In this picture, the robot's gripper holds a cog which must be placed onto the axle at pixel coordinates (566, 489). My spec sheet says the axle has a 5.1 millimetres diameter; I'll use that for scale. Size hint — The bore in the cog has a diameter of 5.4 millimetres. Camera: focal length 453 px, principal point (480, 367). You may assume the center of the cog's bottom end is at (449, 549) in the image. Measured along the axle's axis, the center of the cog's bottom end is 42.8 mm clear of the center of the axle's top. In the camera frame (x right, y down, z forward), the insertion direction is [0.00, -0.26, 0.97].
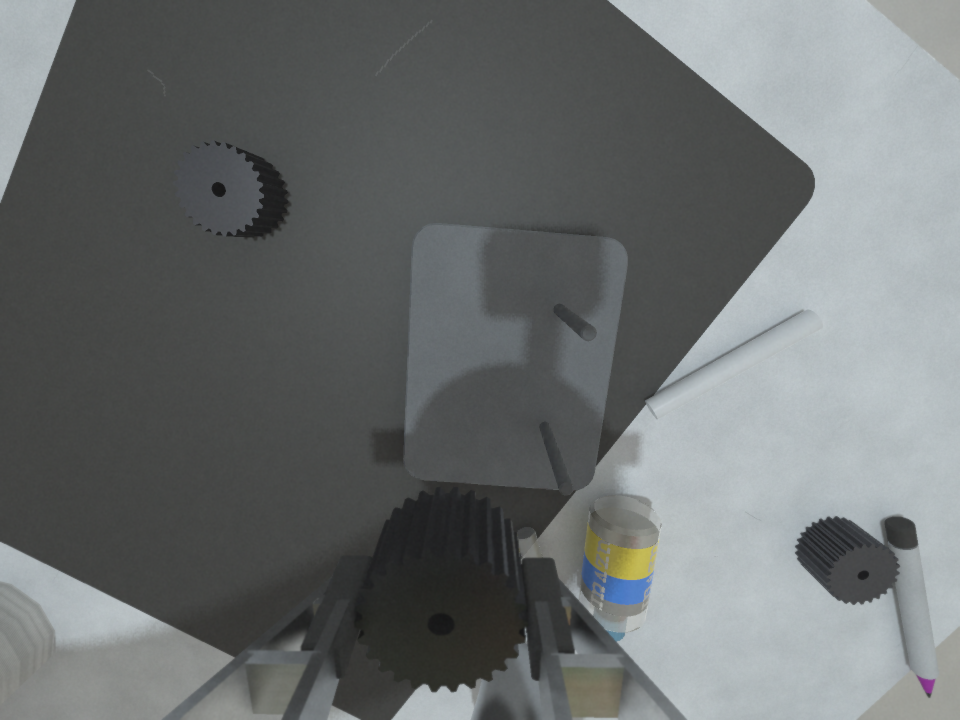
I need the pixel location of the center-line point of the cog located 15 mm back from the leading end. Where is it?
(444, 594)
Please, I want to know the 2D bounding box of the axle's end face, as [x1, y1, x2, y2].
[561, 484, 572, 494]
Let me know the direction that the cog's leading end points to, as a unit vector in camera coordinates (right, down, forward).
[0.00, -0.26, 0.97]
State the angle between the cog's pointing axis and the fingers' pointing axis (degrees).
0.7°
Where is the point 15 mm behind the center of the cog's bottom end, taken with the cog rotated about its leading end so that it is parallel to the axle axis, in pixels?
(444, 594)
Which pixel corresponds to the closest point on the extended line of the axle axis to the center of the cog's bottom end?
(597, 579)
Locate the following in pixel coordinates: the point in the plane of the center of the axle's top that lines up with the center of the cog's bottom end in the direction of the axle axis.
(458, 467)
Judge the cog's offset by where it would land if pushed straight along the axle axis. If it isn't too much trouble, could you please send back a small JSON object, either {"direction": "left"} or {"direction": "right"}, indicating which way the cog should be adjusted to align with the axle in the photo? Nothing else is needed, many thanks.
{"direction": "right"}
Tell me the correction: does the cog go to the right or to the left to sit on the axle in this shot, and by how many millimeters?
To the right, 35 millimeters
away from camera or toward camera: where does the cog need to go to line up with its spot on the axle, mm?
away from camera, 13 mm
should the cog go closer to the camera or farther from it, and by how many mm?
farther from the camera, 13 mm
